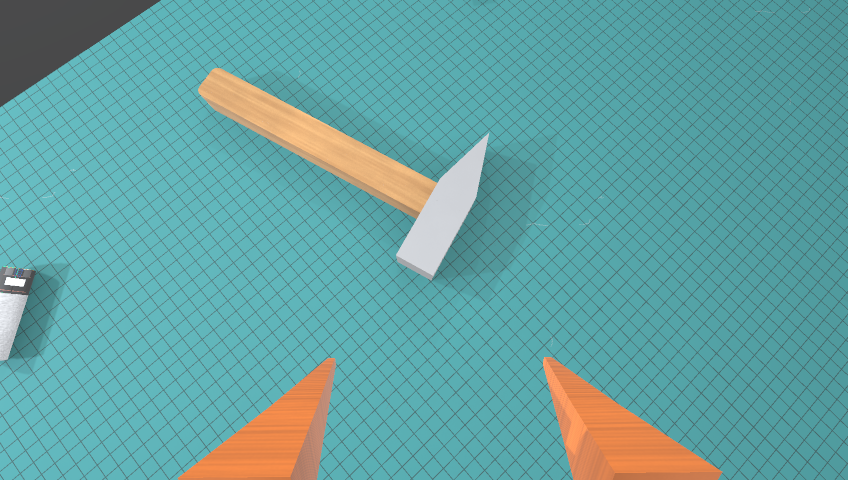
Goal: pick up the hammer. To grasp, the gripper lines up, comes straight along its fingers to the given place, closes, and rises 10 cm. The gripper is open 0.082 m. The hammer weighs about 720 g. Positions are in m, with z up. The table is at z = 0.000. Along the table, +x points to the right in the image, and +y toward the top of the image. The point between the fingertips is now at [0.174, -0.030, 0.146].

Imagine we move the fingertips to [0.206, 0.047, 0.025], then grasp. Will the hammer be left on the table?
Yes.
